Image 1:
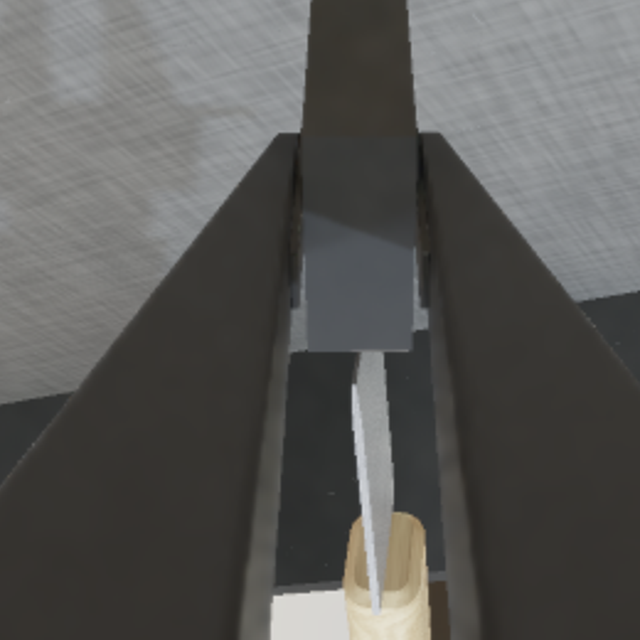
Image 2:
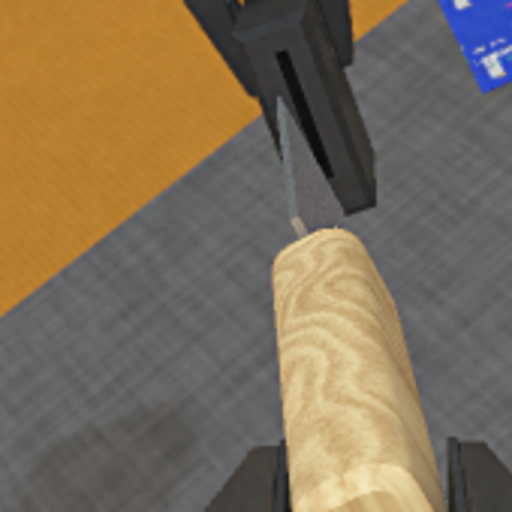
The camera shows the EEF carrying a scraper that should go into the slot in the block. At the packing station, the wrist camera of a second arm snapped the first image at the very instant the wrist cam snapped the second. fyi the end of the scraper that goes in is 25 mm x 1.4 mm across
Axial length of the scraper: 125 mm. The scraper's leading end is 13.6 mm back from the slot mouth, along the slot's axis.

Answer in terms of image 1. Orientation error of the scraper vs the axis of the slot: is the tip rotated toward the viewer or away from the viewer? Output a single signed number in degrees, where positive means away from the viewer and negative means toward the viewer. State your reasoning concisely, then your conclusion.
Tip at (363, 323)
50 mm back along its center line: (381, 524)
If it were straight, that would be at (363, 538)
The difference has a component of 13.2 px away from the viewer
At about 4.71 px/mm, that's 13.2 / 4.71 = 2.8 mm
Its rear end leans asin(2.8 / 50) = 3° that way, so its tip points toward the viewer
Final answer: -3
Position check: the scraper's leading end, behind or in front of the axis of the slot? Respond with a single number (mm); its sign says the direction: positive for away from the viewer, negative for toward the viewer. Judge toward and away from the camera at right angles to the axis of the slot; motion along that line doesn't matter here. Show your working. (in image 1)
Image 1: tip at (363, 323), slot at (362, 271)
Image 2: tip at (311, 155), slot at (305, 116)
Let g be the gap along the axis, d the offset away from image 1's camera, and s the offset to the right in image 1
s ≈ 0.2 mm
In image 1 it looks 8.1 mm out along the axis: 0.77 g - 0.64 d = 8.1
In image 2 it looks 6.9 mm out along the axis: 0.28 g + 0.87 d - 0.41 s = 6.9
Solving: g = 13.6 mm, d = 3.7 mm
Final answer: 3.7
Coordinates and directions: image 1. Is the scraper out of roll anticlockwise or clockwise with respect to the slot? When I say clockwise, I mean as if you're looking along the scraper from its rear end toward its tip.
anticlockwise
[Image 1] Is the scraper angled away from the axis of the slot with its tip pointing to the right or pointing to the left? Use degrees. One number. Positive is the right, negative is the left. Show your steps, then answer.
Tip at (363, 323)
50 mm back along its center line: (381, 524)
If it were straight, that would be at (363, 538)
The difference has a component of 18.0 px to the right
At about 5.61 px/mm, that's 18.0 / 5.61 = 3.2 mm
Its rear end leans asin(3.2 / 50) = 4° that way, so its tip points to the left
Final answer: -4
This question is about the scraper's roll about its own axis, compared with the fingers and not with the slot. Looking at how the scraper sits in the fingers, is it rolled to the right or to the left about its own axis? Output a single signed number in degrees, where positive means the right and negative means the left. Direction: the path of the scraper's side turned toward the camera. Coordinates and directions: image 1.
-25
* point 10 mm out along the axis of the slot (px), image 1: (362, 322)
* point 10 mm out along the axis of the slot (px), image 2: (303, 131)
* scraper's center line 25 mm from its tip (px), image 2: (319, 206)
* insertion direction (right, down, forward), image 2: [0.00, -0.39, 0.92]
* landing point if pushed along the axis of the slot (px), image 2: (312, 133)
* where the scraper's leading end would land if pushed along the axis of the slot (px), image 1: (363, 256)
